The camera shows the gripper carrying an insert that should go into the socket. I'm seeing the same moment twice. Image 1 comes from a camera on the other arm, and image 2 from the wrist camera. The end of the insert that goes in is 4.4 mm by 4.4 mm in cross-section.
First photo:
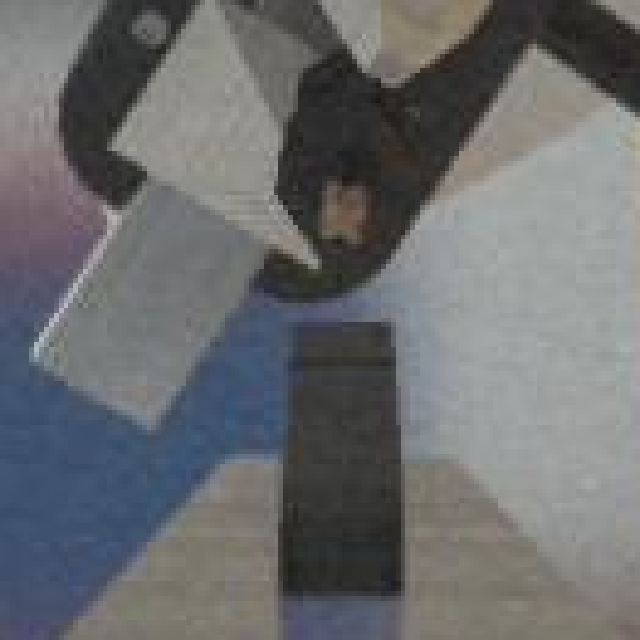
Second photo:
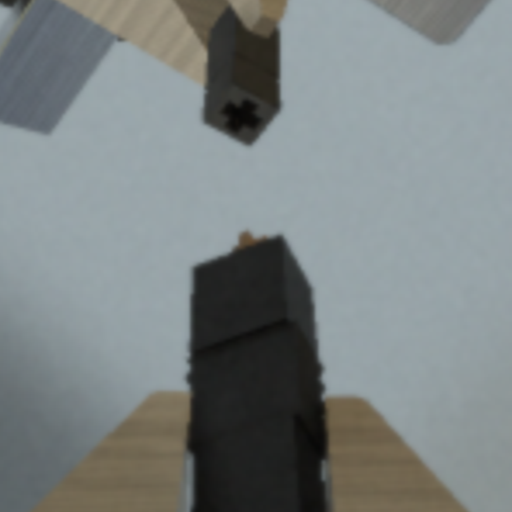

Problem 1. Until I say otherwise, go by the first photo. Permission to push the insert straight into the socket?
No. Roll the insert 33.0° anticlockwise, as seen from its rear end. Move the insert 1.8 mm further from the camera. Then push it straight in.
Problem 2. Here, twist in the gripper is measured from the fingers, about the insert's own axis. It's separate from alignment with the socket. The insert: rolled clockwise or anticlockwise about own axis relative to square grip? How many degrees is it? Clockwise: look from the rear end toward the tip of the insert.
anticlockwise, 25.1°
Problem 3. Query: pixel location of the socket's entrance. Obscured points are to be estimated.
(341, 367)
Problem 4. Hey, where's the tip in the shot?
(343, 223)
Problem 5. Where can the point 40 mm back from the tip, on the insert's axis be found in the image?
(352, 78)
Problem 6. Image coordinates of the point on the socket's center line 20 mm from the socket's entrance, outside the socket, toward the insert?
(341, 258)
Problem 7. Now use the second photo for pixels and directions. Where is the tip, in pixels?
(251, 244)
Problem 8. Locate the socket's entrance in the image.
(241, 116)
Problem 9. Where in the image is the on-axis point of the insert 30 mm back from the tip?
(258, 470)
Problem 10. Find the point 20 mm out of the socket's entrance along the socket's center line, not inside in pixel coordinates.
(238, 217)
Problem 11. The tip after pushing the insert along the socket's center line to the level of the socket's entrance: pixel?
(253, 121)
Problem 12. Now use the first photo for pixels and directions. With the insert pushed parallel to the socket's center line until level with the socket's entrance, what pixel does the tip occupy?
(343, 346)
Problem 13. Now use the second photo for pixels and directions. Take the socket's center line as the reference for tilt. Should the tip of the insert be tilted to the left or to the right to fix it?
The tip should be tilted to the right.
